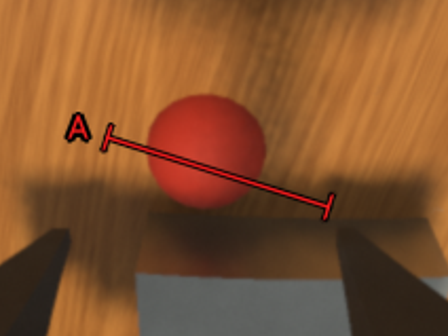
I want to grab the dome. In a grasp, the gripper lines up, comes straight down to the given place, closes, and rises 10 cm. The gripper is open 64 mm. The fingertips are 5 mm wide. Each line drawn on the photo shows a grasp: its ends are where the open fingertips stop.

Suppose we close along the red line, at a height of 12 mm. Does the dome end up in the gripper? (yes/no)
no
